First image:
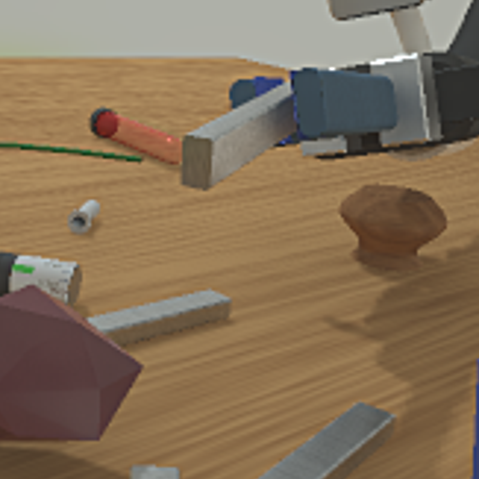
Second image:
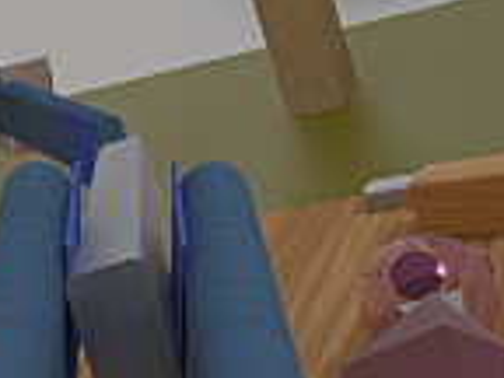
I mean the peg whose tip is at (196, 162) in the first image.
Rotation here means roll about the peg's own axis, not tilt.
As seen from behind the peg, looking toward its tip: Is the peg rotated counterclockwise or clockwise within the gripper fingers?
counterclockwise
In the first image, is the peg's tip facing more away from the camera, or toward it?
toward
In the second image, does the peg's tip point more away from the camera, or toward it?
away
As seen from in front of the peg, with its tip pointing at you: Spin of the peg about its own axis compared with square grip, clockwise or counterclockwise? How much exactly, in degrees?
clockwise, 17.9°
